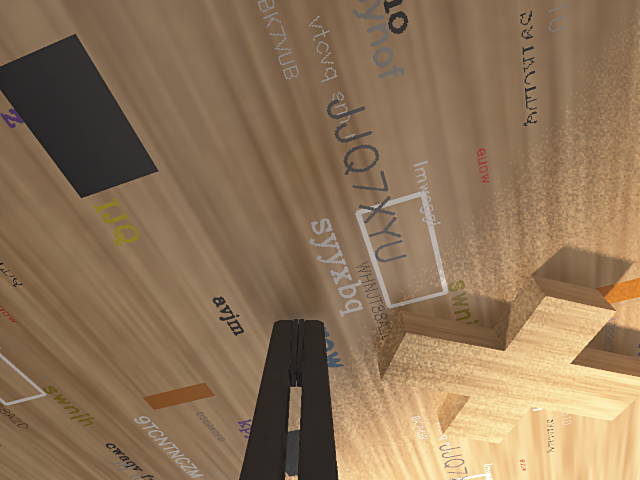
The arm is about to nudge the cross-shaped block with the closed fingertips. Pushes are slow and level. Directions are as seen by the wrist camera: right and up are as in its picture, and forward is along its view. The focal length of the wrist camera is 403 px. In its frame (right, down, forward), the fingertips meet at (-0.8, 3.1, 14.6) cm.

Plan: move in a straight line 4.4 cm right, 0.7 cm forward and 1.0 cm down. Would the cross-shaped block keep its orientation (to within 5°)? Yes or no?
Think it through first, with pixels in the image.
The push goes from (299, 326) to (417, 349).
In the image, it goes mostly right.
The center of mass is at (512, 368).
The push's line passes through the center of mass.
Pushing right, through the center of mass, slides it with almost no turn.
Answer: Yes

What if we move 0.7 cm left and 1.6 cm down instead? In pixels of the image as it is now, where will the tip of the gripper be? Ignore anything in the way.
(280, 371)
